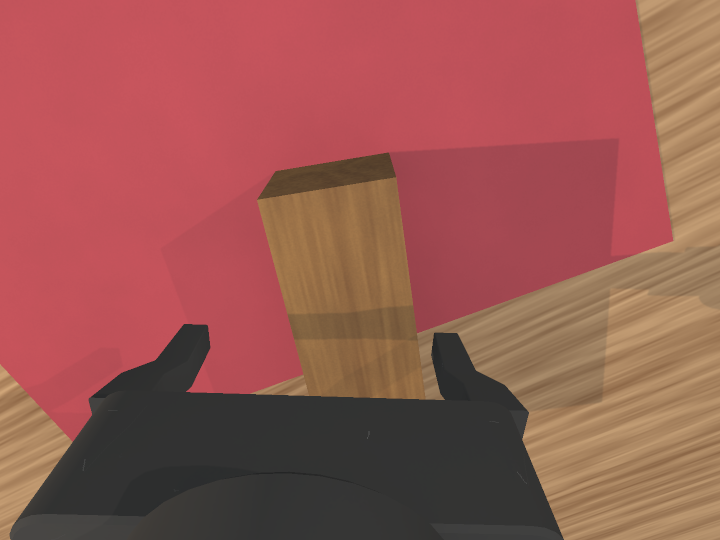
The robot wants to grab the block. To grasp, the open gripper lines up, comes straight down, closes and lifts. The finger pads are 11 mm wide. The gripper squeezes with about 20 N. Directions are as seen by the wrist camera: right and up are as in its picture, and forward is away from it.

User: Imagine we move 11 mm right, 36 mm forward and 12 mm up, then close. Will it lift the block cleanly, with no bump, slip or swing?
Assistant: Yes

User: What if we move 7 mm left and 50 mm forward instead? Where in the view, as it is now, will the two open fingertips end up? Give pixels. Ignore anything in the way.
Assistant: (227, 322) and (403, 328)
